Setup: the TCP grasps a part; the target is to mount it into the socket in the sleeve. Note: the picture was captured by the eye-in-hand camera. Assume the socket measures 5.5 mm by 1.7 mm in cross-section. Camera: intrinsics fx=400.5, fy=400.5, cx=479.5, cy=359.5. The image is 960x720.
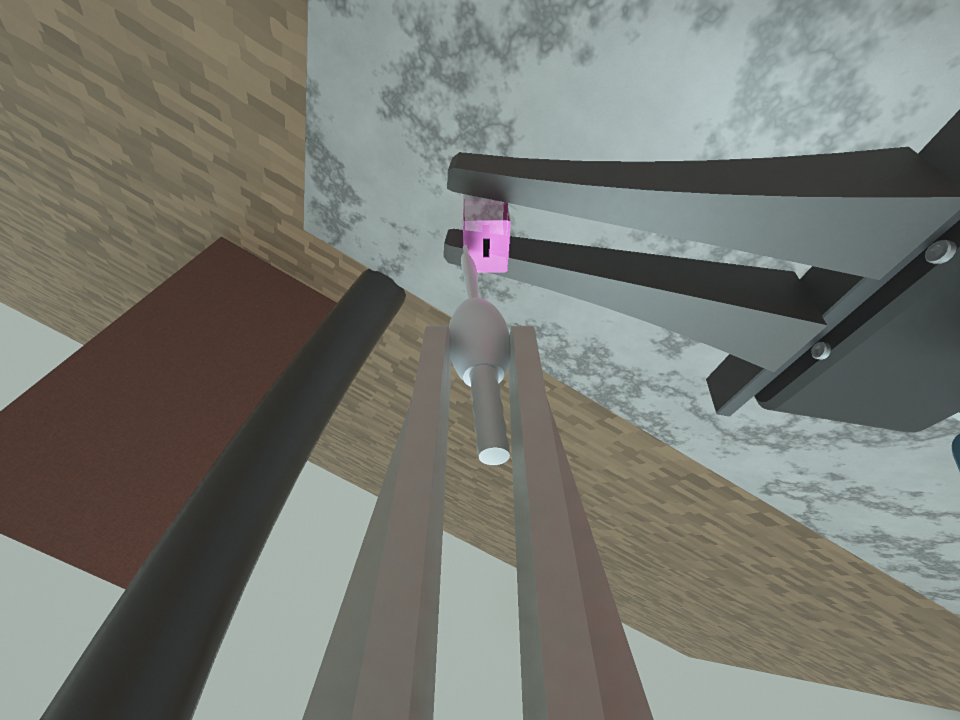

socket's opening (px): (486, 248)
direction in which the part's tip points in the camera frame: [-0.10, -0.78, 0.61]
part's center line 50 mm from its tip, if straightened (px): (467, 438)
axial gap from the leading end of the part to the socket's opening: 2.1 mm
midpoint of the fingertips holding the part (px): (479, 337)

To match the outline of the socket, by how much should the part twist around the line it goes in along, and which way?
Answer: Clockwise, 14°.

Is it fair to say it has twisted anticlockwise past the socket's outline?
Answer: Yes

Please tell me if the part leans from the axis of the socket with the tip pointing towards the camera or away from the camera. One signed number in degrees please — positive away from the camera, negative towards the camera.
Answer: -1
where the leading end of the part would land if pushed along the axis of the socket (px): (467, 247)
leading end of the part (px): (467, 252)

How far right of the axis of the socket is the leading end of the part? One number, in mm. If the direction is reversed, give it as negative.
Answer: -4.7

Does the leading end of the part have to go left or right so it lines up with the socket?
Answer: right

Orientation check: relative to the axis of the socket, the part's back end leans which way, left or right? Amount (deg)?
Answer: right, 5°

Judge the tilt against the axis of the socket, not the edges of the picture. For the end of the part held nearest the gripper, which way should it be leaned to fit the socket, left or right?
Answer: left

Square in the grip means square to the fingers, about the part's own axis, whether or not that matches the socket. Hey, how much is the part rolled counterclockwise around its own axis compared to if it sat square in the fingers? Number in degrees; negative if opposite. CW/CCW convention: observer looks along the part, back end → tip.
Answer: +14
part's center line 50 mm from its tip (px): (492, 440)
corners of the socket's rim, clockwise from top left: (483, 238), (490, 238), (489, 257), (482, 257)
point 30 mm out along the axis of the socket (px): (490, 338)

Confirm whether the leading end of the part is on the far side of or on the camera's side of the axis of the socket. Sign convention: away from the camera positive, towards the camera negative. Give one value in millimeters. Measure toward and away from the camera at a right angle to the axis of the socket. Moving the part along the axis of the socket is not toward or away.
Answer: -0.3
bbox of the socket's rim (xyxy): [482, 238, 490, 257]
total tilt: 5°
